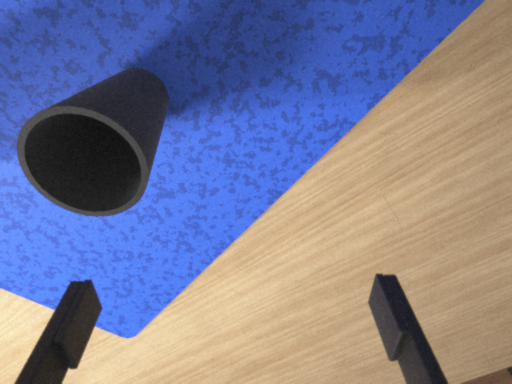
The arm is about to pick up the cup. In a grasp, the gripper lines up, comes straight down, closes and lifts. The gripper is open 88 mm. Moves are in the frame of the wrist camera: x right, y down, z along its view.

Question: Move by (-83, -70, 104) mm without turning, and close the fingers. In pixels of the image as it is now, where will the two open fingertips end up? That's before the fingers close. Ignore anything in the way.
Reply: (41, 132) and (183, 130)

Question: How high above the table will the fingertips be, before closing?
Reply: 63 mm

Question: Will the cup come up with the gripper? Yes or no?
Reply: Yes
